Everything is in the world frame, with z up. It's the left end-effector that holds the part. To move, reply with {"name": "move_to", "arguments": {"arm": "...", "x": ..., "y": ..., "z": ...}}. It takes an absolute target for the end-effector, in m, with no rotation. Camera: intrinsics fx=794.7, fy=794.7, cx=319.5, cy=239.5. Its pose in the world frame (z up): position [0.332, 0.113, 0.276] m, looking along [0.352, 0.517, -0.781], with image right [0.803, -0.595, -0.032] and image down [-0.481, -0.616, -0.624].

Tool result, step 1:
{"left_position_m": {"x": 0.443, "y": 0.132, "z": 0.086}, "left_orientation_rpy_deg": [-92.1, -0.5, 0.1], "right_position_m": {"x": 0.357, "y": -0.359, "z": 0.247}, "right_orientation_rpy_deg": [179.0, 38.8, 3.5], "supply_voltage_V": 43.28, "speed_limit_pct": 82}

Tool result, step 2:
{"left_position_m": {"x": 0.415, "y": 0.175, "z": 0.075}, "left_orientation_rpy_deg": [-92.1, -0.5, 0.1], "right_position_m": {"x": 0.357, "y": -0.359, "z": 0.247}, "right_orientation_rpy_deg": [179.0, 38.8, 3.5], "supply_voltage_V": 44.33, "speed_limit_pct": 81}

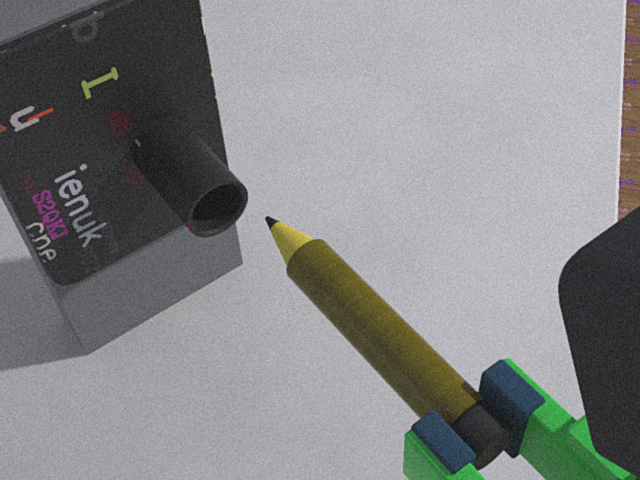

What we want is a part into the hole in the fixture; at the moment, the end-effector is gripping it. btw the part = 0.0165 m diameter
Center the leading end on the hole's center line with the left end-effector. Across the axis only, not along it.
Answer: {"name": "move_to", "arguments": {"arm": "left", "x": 0.408, "y": 0.175, "z": 0.065}}
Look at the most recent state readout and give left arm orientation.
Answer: [-92.1, -0.5, 0.1]
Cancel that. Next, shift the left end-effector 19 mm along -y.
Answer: {"name": "move_to", "arguments": {"arm": "left", "x": 0.415, "y": 0.156, "z": 0.075}}
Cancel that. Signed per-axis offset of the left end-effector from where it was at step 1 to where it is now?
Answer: {"x": -0.028, "y": 0.043, "z": -0.011}
